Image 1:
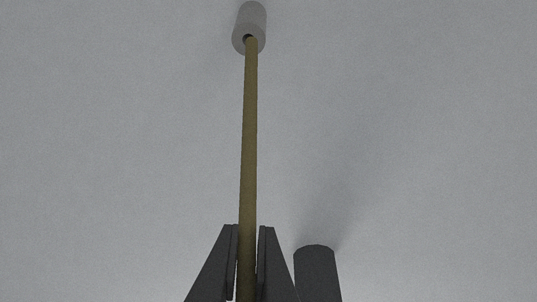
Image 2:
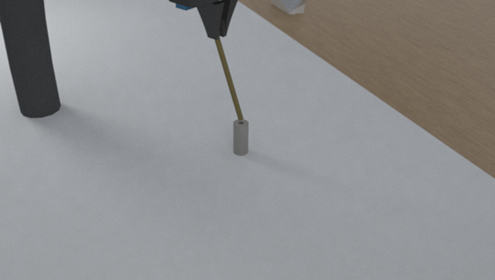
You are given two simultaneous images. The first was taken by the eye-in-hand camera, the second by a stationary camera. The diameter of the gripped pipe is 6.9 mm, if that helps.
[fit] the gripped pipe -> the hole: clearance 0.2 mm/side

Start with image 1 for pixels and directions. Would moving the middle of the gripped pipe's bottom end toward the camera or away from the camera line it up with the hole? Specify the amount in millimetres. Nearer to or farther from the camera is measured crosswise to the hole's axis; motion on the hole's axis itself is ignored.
Away, 2.0 mm
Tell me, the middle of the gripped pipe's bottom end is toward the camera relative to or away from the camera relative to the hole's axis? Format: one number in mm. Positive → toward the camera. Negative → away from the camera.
+2.0
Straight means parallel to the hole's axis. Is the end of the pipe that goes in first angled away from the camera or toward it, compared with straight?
toward
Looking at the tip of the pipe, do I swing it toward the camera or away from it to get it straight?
Away
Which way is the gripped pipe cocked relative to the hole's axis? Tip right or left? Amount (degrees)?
Left, 5 degrees
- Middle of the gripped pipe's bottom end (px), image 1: (251,41)
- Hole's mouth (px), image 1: (248,40)
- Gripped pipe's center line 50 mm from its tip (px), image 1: (250,112)
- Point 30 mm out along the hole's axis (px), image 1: (244,62)
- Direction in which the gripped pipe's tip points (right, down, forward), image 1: [-0.01, -0.86, 0.51]
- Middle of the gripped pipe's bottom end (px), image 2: (240,119)
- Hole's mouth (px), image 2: (240,122)
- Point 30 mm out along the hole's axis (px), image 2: (241,102)
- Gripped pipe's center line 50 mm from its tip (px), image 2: (230,83)
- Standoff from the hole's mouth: 6.9 mm
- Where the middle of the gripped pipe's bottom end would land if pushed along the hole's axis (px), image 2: (240,124)
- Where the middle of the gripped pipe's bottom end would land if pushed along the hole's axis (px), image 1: (252,37)
